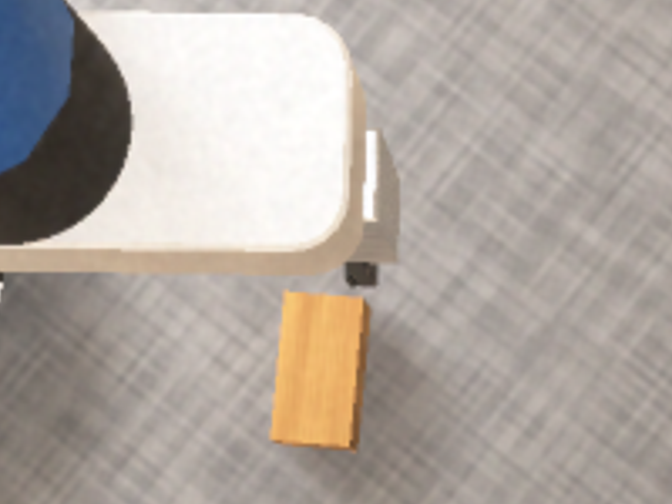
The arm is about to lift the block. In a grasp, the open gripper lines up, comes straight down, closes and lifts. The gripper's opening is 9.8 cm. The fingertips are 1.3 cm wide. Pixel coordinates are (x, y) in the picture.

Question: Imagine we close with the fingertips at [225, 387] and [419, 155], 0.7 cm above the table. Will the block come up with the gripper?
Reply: No
